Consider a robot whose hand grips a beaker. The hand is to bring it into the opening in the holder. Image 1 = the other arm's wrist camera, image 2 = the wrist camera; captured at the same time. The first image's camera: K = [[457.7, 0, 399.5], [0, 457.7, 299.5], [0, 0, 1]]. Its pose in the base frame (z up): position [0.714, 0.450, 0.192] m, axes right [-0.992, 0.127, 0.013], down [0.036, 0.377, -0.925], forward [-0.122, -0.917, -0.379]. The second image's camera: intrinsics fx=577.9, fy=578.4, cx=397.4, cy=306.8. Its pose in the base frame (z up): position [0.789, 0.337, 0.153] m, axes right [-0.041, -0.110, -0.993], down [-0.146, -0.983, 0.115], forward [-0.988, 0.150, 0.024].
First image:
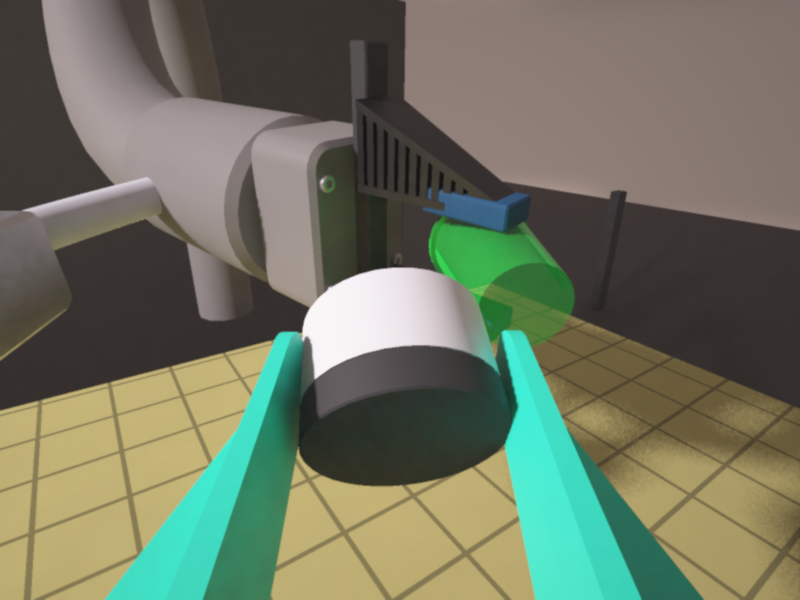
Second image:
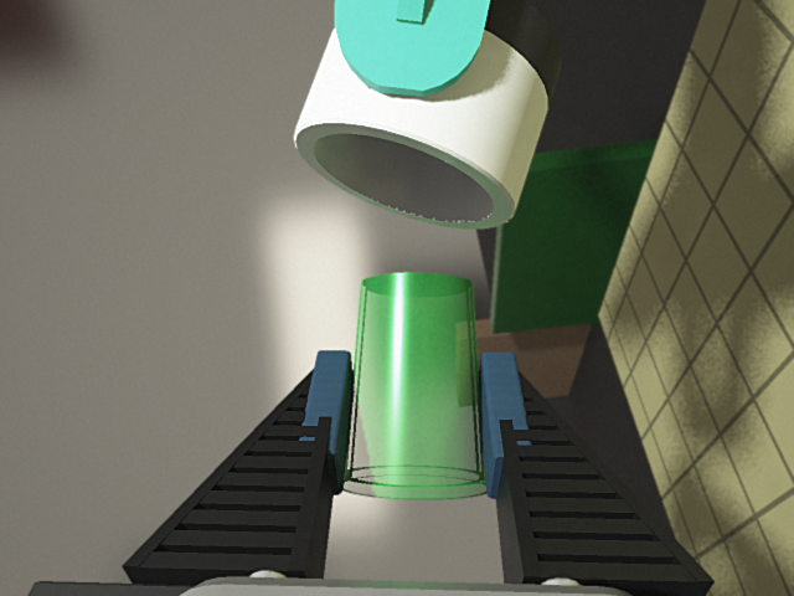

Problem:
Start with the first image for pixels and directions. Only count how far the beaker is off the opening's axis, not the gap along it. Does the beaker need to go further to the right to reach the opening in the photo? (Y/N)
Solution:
N
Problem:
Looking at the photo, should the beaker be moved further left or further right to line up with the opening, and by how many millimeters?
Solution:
Further left, 28.1 mm
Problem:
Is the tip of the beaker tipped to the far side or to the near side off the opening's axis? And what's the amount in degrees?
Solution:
near side, 17°
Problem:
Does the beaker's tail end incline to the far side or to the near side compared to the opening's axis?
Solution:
far side
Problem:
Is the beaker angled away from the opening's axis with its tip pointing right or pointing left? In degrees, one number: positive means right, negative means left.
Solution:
6
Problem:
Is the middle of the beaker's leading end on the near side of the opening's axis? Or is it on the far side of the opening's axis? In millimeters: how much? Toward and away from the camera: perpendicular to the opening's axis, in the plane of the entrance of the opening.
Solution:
far side, 14.8 mm
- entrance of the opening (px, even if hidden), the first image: (393, 330)
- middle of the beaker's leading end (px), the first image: (525, 308)
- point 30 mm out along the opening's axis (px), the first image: (380, 234)
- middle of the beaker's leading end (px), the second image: (416, 284)
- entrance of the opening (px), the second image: (402, 183)
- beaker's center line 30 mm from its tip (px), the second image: (415, 435)
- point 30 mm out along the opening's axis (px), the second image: (336, 371)
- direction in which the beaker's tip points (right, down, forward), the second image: [0.02, -0.99, 0.15]
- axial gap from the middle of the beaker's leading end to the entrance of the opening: 8.6 mm
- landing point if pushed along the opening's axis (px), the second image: (429, 245)
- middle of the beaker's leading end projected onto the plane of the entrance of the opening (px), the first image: (537, 338)
